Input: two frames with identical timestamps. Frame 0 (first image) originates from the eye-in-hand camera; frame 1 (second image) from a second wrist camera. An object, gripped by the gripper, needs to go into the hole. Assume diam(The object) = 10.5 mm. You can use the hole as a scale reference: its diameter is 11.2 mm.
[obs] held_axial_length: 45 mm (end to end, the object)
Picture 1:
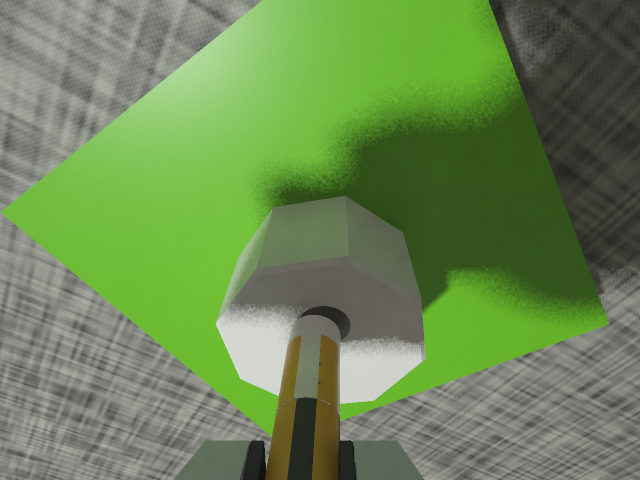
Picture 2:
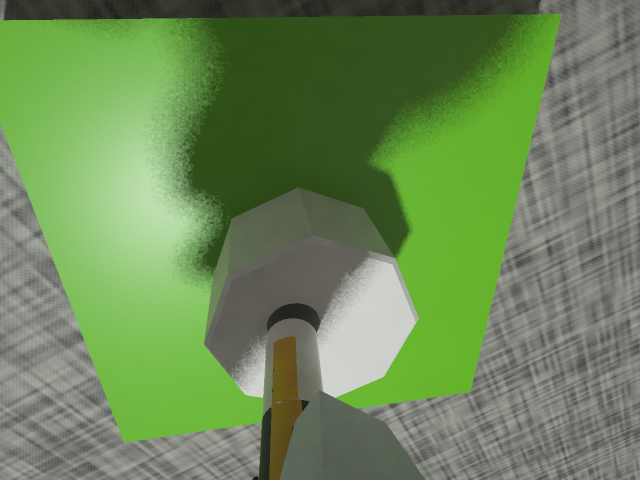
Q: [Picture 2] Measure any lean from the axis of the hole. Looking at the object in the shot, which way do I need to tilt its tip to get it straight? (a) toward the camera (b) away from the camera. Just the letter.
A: a
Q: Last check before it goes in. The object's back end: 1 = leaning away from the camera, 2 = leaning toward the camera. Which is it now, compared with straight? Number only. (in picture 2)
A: 2
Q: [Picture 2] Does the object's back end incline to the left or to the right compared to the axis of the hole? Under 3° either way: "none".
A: left
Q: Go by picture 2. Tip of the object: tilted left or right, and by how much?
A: Right by 4°
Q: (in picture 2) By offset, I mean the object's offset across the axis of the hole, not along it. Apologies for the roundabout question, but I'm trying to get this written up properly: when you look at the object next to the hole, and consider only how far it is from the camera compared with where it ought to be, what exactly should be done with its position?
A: Move it closer to the camera
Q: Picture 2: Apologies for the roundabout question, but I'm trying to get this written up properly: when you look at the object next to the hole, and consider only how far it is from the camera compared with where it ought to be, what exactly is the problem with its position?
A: It's too far from the camera
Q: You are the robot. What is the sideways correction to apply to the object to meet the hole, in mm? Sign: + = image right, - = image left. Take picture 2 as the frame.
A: +0.8 mm
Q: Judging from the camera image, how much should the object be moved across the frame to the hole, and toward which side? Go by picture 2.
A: 0.8 mm toward the right
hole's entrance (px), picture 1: (324, 326)
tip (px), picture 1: (314, 333)
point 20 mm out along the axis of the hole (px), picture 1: (321, 411)
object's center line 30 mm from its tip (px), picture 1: (302, 477)
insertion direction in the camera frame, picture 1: [0.03, -0.54, 0.84]
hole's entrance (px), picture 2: (293, 324)
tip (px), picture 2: (291, 337)
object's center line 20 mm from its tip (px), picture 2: (294, 418)
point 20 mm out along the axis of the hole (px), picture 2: (305, 403)
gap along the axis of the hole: 1.8 mm
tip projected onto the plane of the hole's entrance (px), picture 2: (291, 331)
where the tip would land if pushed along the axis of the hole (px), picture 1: (315, 327)
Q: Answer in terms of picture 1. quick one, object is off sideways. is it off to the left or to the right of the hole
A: to the left
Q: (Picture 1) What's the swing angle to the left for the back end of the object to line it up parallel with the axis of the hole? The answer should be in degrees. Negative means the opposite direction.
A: -1
